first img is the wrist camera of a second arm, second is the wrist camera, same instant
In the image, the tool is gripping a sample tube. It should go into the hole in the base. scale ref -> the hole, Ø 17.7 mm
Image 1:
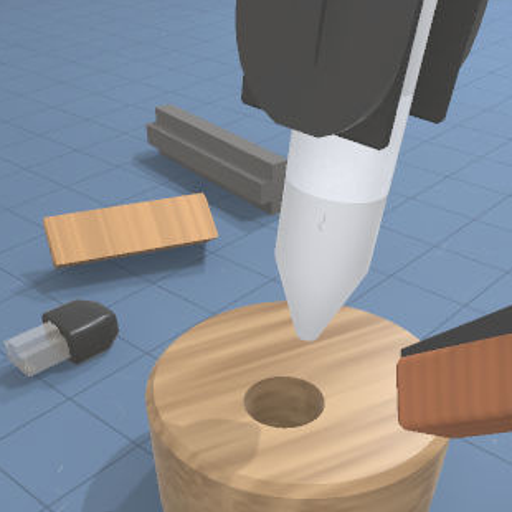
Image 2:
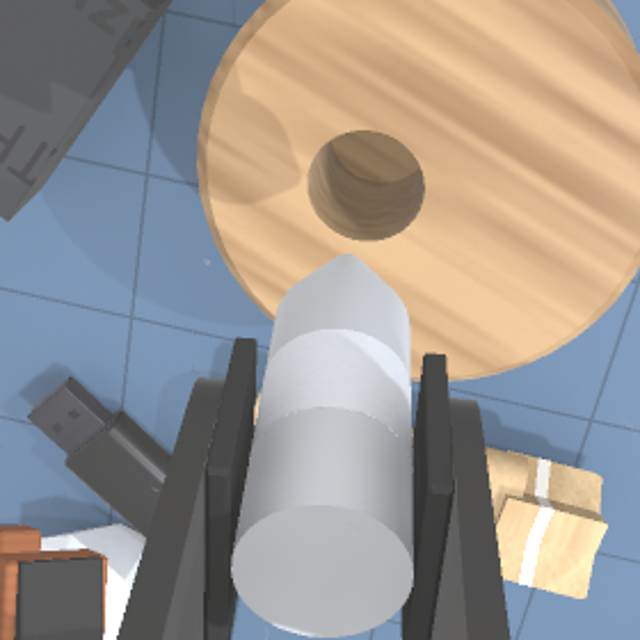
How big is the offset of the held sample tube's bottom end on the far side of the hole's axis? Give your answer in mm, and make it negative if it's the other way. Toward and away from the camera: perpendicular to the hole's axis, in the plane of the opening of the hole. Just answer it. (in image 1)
-2.5

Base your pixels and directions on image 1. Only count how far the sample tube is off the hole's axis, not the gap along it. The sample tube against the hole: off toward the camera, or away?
toward the camera

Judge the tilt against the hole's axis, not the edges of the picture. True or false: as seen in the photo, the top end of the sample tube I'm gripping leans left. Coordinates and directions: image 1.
False

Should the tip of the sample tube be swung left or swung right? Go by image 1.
It should be swung right.

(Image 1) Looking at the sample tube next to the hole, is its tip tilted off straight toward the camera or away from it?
Its tip is tilted off toward the camera.

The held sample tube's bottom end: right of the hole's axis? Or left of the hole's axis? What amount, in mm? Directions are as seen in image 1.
3.9 mm right
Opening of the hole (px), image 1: (284, 401)
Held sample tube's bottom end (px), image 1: (306, 335)
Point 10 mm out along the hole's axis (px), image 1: (285, 362)
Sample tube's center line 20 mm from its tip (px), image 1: (327, 232)
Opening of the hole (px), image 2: (365, 187)
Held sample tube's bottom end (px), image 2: (347, 267)
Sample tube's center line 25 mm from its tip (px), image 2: (338, 373)
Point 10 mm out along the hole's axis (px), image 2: (357, 212)
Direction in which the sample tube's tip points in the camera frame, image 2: [0.04, -0.51, 0.86]
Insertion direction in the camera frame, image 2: [0.13, -0.43, 0.89]
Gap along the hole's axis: 18.5 mm
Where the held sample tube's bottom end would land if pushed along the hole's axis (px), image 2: (362, 215)
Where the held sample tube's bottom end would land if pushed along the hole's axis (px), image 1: (301, 409)

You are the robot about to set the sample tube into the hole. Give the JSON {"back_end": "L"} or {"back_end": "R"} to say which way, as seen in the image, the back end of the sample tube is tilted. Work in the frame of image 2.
{"back_end": "R"}

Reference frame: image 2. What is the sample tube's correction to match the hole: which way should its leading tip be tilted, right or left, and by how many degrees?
Right, 6 degrees

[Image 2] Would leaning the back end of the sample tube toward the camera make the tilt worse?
No

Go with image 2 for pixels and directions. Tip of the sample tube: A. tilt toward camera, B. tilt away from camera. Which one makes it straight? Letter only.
B
